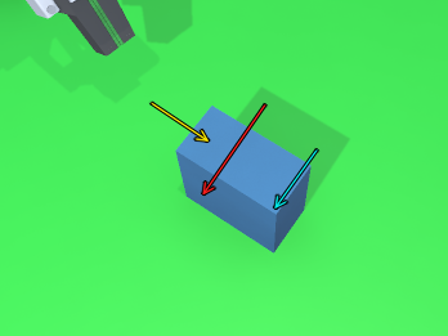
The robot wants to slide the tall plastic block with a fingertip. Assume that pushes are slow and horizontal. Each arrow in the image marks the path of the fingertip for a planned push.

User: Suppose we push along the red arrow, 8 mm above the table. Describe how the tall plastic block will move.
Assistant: It slides, and turns counterclockwise by about 50° (seen from above).
